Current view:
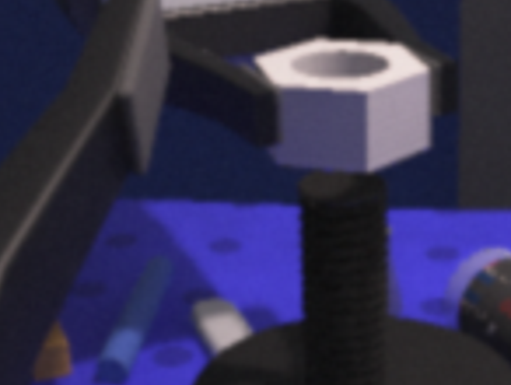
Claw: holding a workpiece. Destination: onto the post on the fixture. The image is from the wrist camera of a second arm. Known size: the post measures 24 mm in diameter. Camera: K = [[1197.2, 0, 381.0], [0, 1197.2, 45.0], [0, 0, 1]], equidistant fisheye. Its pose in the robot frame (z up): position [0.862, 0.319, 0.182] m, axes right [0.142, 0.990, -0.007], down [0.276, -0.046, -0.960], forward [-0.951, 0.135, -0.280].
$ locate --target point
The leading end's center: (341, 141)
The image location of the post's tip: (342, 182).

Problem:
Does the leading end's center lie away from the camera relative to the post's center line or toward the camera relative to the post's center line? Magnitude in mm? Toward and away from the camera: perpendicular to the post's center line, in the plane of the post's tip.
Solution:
Can't tell exactly from this view: probably between 7.0 mm toward and 3.0 mm away. I'd look again from closer, or from another side.

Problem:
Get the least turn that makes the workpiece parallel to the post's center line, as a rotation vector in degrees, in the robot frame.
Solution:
[0, 0, 0]

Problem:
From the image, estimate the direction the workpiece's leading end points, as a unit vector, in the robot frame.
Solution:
[0.00, -0.01, -1.00]

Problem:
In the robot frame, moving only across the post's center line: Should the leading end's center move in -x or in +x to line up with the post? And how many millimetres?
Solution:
Hard to tell from this view: probably between 5.0 mm -x and 5.0 mm +x. A closer look or another angle would help.

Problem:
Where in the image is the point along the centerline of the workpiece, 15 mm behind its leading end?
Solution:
(340, 84)

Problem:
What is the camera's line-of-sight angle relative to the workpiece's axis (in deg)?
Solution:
69

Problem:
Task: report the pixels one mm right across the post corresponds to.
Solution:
3.9

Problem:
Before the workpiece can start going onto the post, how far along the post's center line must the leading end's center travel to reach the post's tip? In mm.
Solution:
11.1 mm

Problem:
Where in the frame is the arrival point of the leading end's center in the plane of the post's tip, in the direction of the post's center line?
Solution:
(342, 182)

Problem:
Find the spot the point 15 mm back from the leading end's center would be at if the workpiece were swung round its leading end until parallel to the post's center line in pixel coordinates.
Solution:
(340, 84)
